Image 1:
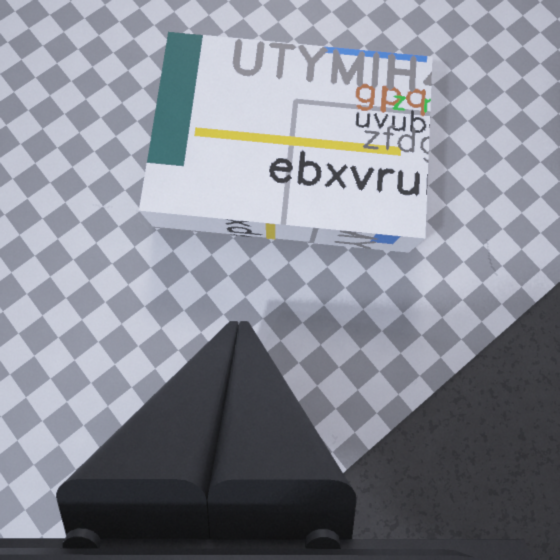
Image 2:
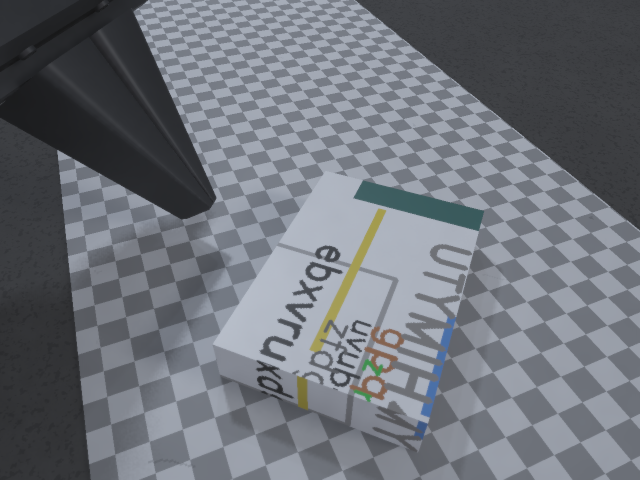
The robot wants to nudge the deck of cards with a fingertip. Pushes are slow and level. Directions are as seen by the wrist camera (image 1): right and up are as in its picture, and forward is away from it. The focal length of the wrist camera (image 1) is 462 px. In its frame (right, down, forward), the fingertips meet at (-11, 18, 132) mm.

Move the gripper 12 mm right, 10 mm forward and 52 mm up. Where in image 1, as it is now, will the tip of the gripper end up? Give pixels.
(281, 168)

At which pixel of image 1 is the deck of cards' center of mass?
(290, 143)

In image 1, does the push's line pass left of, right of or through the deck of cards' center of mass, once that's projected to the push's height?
Through it

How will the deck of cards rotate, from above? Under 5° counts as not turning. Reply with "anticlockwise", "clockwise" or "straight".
straight

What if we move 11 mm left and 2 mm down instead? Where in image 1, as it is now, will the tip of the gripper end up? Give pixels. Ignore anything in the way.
(200, 349)

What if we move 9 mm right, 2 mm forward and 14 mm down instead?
(272, 393)

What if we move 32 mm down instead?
(239, 457)
